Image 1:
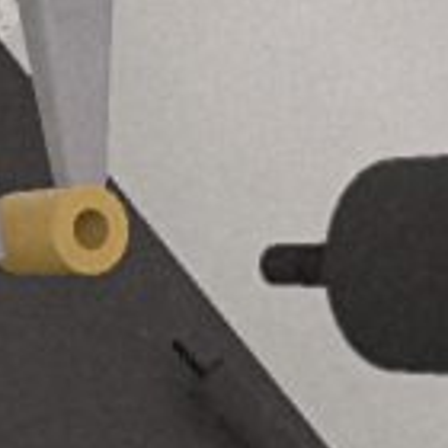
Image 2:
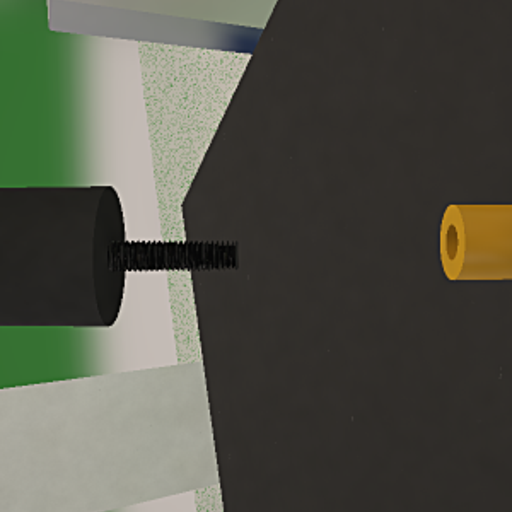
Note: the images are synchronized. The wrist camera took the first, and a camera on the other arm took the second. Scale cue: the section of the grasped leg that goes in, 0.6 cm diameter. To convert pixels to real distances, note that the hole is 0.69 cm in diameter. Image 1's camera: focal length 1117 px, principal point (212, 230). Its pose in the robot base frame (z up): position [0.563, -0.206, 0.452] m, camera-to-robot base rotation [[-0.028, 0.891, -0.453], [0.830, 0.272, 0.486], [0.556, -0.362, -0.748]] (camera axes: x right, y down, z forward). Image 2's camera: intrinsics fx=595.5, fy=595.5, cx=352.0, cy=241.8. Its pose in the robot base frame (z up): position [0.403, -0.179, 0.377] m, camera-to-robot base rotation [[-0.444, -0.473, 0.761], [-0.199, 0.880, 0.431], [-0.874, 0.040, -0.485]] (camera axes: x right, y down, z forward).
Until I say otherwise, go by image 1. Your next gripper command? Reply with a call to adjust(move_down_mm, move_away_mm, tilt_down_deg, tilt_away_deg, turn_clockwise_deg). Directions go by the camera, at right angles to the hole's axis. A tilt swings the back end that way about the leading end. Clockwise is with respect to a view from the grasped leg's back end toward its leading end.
adjust(-6.1, -3.7, 0, 0, 0)
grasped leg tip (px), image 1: (274, 265)
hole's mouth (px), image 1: (91, 229)
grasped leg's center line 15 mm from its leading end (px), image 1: (353, 264)
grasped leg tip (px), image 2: (237, 255)
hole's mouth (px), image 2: (451, 242)
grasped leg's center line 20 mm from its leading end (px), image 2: (128, 256)
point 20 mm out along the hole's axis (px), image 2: (348, 242)
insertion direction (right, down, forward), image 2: [0.99, 0.00, 0.16]
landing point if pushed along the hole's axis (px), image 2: (441, 254)
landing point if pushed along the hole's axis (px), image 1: (111, 265)
